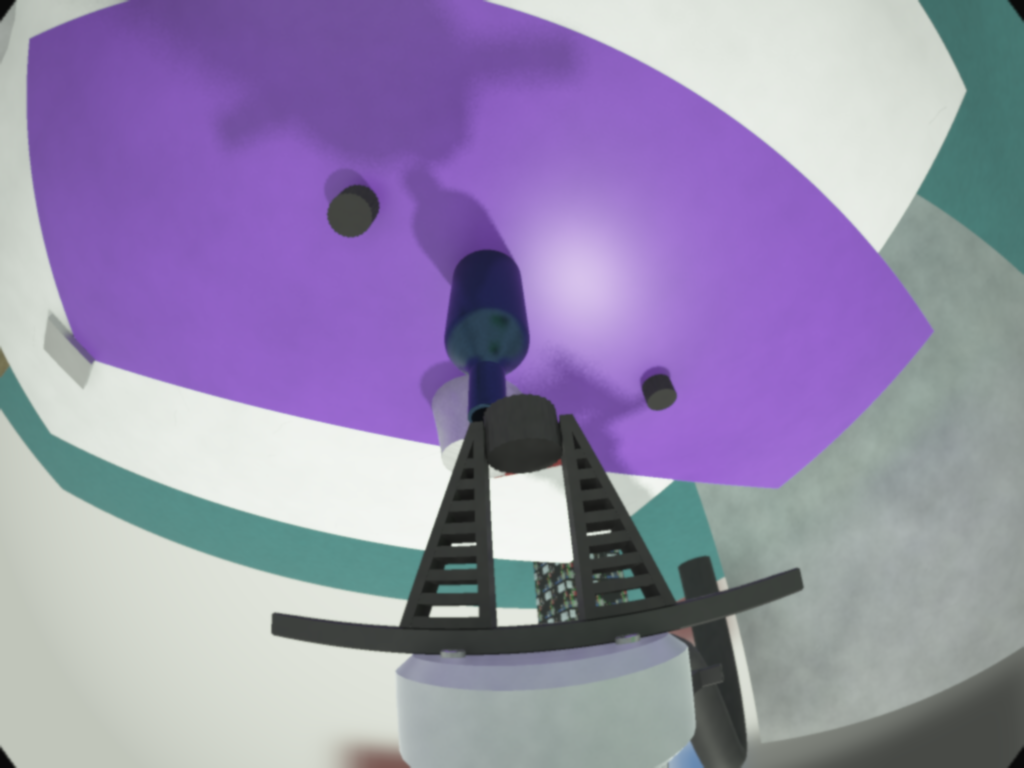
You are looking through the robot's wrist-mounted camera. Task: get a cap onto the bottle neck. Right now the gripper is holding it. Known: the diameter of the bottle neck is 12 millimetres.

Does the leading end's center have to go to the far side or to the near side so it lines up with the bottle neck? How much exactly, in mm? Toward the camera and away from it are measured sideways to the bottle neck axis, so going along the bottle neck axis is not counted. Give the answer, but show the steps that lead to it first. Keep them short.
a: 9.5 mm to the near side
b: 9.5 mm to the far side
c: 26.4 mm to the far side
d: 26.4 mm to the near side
Leading end at [519, 415], bottle neck at [487, 418]
Gap along the axis ≈ 7.7 mm
Pushed straight on, it lands at [518, 394]
Its miss has a component of 22.3 px to the near side
Scale that way ≈ 2.34 px/mm
Offset = 22.3 / 2.34 = 9.5 mm
=> b

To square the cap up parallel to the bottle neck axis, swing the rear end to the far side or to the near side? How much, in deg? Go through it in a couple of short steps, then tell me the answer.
If it were straight, the cap would be seen about 49° from end-on
It's seen about 57° from end-on
Its rear end leans 57 - 49 = 8° to the far side, so its leading end points to the near side
=> Near side, 8°

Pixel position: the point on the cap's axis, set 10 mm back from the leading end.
[524, 448]

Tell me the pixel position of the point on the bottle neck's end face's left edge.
[467, 418]

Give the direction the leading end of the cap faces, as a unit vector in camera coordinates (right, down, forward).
[-0.09, -0.78, 0.62]

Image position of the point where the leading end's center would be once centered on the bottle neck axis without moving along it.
[487, 438]

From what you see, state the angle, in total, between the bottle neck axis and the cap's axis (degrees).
7°
